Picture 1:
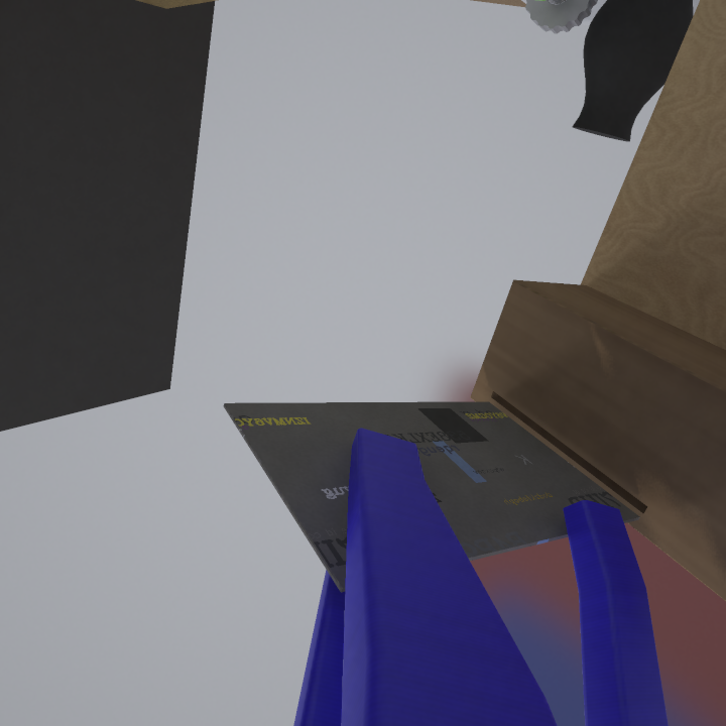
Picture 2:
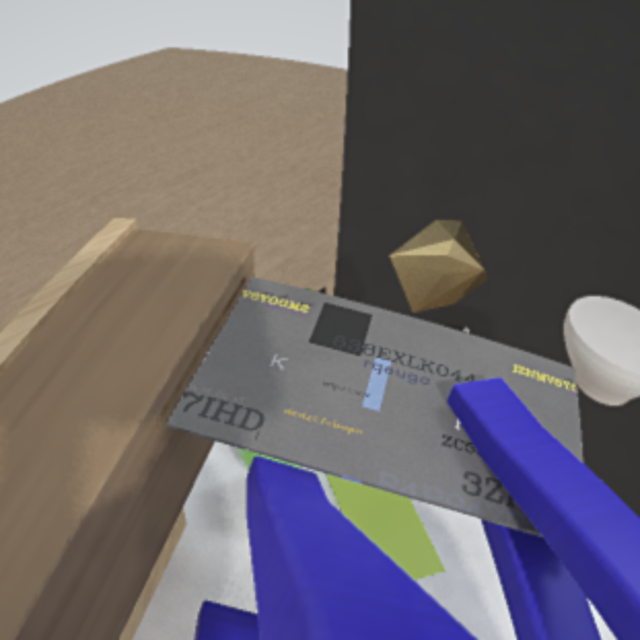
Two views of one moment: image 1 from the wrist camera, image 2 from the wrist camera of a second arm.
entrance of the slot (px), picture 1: (558,444)
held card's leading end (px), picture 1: (554,453)
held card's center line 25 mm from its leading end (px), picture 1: (493,459)
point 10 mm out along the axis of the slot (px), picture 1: (535,448)
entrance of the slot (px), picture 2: (206,340)
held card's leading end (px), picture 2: (214,341)
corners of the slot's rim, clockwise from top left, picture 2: (245,275), (245,282), (157,428), (155,420)
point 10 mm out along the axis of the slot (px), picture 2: (248,348)
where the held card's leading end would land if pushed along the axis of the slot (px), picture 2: (204,339)
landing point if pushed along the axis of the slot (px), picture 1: (560,452)
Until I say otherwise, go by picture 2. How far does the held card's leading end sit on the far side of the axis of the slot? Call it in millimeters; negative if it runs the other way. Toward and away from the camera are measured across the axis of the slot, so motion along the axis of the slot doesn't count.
-2.0
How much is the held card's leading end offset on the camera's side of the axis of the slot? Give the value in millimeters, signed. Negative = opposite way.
+2.0
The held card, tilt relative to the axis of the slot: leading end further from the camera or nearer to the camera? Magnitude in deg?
3 degrees nearer
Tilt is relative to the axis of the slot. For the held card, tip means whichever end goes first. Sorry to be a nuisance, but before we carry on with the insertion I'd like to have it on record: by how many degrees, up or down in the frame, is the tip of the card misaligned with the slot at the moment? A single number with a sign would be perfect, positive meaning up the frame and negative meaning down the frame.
+3°
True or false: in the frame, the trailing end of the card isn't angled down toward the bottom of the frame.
False
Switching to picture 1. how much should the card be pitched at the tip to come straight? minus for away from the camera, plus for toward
+3°
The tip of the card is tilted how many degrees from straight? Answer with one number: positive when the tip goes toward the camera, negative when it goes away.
-3°
